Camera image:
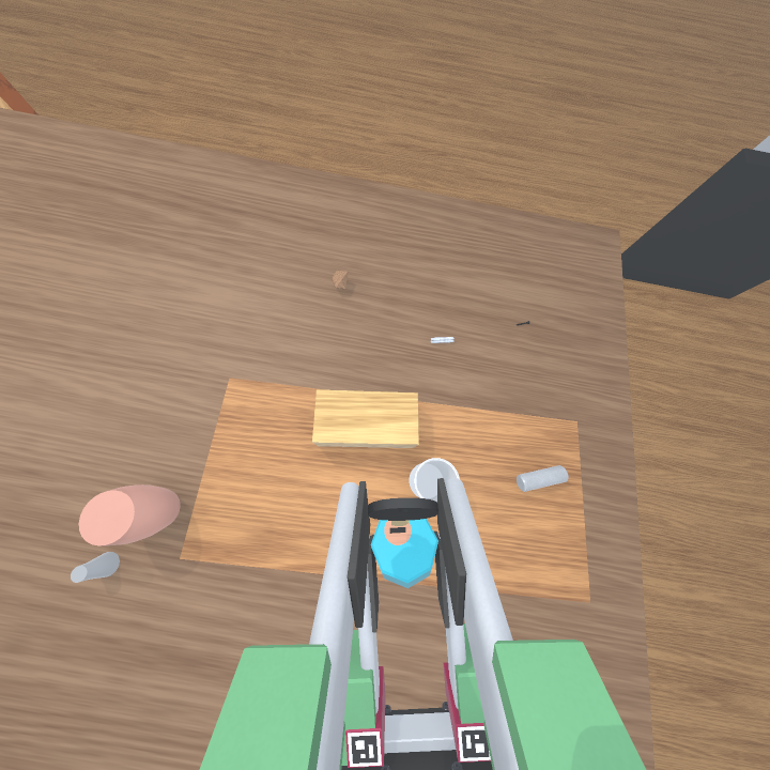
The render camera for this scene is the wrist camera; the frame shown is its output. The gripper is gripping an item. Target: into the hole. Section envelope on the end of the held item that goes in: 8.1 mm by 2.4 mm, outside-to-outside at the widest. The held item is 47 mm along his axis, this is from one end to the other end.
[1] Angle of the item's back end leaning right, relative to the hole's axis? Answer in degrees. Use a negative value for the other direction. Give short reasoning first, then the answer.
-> Tip at (399, 523)
30 mm back along its center line: (402, 511)
If it were straight, that would be at (397, 503)
The difference has a component of 4.6 px right
At about 2.48 px/mm, that's 4.6 / 2.48 = 1.9 mm
Its back end leans asin(1.9 / 30) = 4° that way, so its tip points left
Answer: 4

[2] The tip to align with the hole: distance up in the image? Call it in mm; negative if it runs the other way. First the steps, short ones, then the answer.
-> Tip at (399, 523), hole at (397, 530)
Gap along the axis ≈ 13.6 mm
Pushed straight in, it lands at (400, 530)
Its miss has a component of 0.5 px down in the image
Scale that way ≈ 2.08 px/mm
Offset = 0.5 / 2.08 = 0.2 mm
Answer: 0.2

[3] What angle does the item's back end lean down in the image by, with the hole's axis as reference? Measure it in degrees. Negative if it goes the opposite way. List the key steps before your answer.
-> Tip at (399, 523)
30 mm back along its center line: (402, 511)
If it were straight, that would be at (397, 503)
The difference has a component of 8.5 px down in the image
At about 2.56 px/mm, that's 8.5 / 2.56 = 3.3 mm
Its back end leans asin(3.3 / 30) = 6° that way, so its tip points up in the image
Answer: 6

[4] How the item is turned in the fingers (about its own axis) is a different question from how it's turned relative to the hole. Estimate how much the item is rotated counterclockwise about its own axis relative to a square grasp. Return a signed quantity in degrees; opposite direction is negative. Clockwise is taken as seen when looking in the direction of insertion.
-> 0
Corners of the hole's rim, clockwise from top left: (389, 528), (405, 526), (406, 532), (389, 533)
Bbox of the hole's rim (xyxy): [389, 526, 406, 533]
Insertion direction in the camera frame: [0.06, 0.63, 0.78]
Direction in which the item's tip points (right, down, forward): [0.00, 0.54, 0.84]
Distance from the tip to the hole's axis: 1.3 mm
